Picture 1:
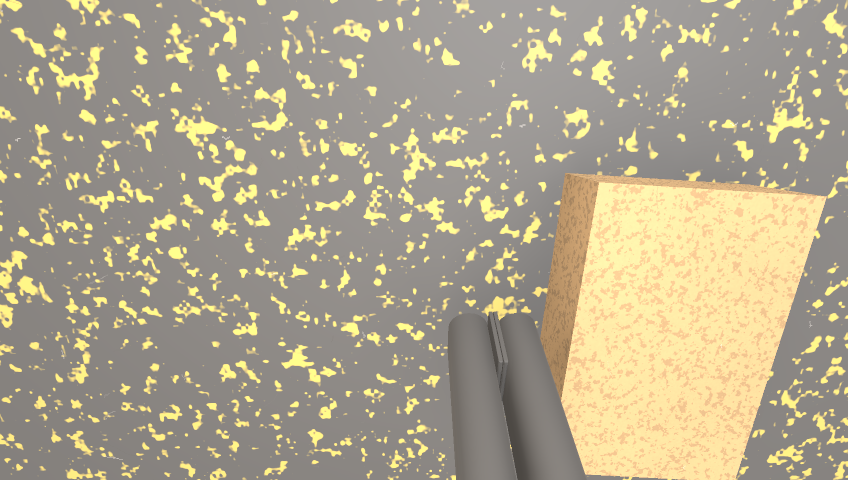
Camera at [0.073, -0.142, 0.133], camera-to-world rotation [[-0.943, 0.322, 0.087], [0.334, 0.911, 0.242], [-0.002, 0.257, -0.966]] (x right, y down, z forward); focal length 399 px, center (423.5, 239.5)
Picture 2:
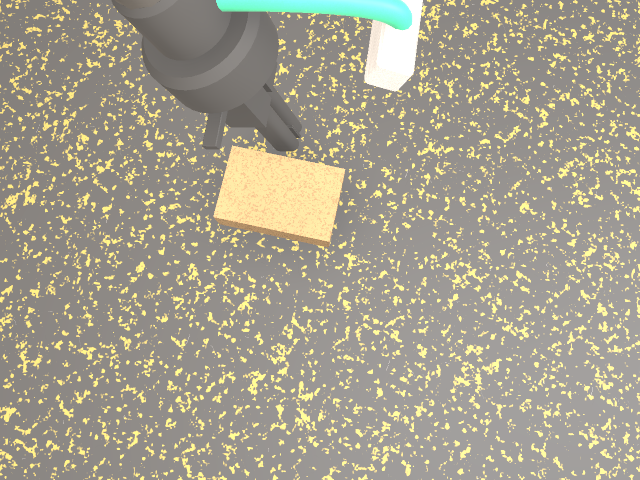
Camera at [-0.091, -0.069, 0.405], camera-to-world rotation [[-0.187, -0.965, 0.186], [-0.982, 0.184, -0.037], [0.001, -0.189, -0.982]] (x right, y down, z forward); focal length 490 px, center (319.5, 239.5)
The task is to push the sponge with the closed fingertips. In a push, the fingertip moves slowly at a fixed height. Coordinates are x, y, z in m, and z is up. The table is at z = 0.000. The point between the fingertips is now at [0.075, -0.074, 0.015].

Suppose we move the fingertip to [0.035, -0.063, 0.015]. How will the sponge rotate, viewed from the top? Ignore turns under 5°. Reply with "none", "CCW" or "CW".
none

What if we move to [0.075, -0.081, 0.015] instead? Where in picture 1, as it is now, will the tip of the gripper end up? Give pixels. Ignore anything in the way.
[484, 320]
